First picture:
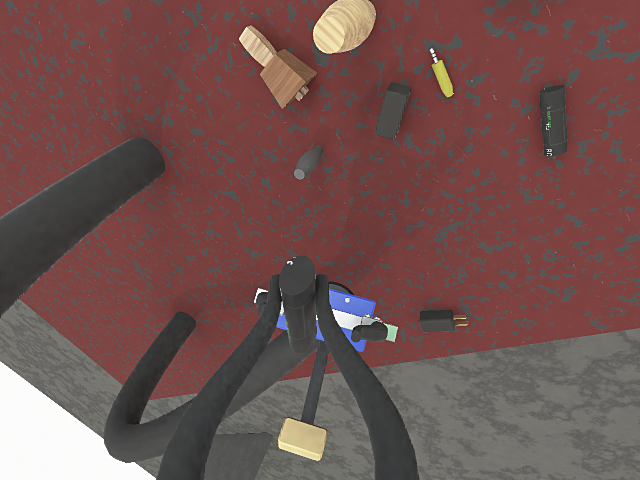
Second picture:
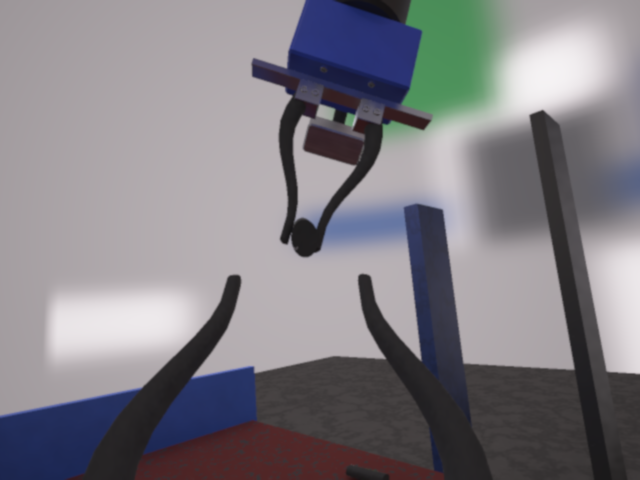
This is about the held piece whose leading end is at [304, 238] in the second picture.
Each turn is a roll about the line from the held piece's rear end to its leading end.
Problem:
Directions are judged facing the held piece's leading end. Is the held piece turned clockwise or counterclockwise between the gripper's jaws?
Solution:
counterclockwise

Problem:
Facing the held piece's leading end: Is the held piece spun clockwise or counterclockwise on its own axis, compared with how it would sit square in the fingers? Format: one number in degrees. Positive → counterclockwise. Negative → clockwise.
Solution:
20

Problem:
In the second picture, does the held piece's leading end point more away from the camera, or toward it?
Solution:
toward

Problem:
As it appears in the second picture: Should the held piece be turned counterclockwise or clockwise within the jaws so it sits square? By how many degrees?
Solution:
clockwise, 20°

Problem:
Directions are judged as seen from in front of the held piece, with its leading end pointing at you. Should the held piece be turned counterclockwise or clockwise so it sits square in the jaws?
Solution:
clockwise

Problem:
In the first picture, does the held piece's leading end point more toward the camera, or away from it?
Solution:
away
